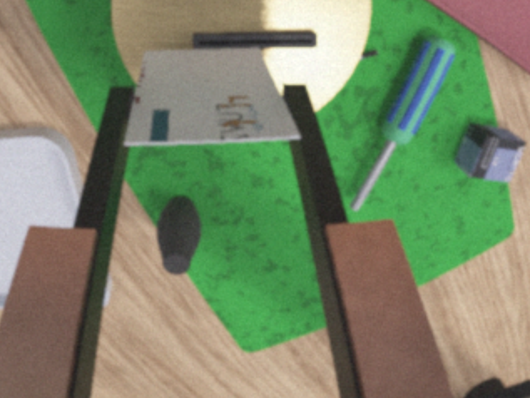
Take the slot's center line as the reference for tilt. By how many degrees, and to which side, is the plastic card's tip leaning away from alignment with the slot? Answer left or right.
3 degrees, left

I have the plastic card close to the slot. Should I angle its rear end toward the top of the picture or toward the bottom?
Top

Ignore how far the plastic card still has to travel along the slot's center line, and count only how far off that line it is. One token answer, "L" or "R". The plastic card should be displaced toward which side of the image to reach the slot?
R

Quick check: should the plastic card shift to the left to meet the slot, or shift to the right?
It should shift to the right.

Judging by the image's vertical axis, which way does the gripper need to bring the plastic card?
Up

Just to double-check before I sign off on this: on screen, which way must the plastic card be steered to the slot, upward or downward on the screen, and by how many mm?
Upward, 3.0 mm

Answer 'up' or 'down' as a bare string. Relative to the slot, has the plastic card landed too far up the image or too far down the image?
down
